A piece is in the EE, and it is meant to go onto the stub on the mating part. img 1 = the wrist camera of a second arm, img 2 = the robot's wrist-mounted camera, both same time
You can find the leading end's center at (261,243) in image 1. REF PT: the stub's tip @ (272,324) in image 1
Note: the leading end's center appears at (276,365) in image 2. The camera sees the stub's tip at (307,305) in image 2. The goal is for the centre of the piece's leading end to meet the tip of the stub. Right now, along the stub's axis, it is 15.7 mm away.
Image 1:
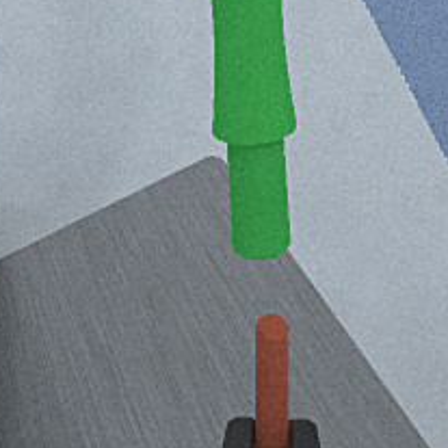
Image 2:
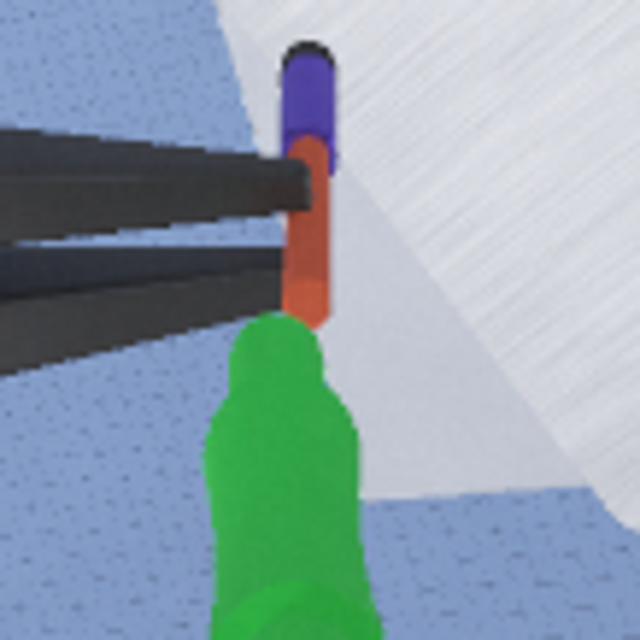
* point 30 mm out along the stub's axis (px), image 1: (273,153)
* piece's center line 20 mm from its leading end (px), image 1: (254,126)
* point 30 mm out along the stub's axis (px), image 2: (306,461)
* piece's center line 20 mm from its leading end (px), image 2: (282,460)
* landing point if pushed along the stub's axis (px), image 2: (278,290)
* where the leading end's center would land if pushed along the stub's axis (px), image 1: (260,337)

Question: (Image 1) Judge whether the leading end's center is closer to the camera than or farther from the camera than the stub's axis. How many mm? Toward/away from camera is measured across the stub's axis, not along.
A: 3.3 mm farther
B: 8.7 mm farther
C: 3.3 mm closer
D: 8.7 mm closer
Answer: C

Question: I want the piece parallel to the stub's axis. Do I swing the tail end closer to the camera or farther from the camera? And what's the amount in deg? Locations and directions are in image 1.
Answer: 4° closer

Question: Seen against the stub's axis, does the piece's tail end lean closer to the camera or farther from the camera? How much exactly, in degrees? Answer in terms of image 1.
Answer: 4° farther

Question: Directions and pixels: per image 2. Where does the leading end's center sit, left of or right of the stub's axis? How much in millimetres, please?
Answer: 3.6 mm left
